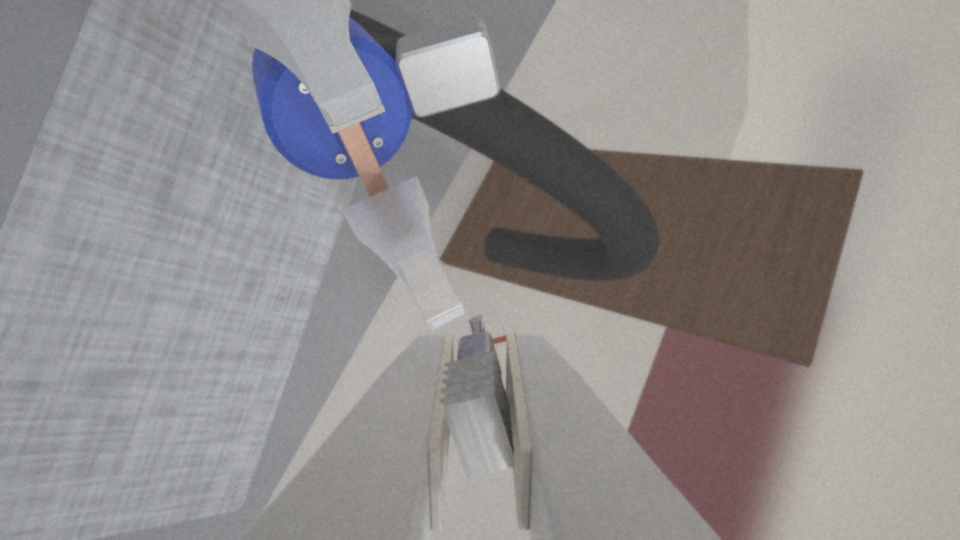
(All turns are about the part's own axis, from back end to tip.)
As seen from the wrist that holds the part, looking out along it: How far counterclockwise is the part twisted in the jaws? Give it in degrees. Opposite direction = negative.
+16
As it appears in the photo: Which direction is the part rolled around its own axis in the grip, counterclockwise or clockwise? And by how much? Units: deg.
16° counterclockwise
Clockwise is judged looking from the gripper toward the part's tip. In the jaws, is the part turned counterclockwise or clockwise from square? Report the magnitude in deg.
16° counterclockwise
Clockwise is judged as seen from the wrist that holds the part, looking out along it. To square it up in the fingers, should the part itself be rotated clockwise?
Yes
